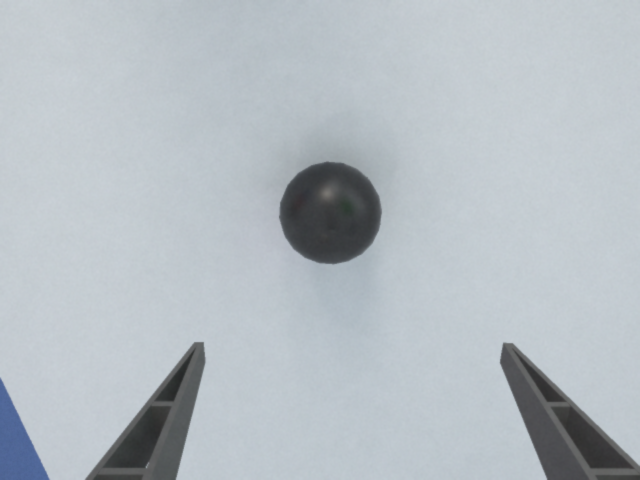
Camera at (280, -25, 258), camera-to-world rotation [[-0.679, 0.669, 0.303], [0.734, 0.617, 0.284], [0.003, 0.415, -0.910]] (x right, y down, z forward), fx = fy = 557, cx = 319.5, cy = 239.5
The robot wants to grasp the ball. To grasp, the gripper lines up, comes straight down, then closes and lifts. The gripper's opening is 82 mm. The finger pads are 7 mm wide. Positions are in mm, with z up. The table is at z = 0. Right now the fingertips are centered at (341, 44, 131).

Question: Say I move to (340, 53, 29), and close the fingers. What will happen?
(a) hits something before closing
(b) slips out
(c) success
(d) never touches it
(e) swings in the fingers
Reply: c

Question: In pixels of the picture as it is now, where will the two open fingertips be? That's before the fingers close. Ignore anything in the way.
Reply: (263, 224) and (446, 225)
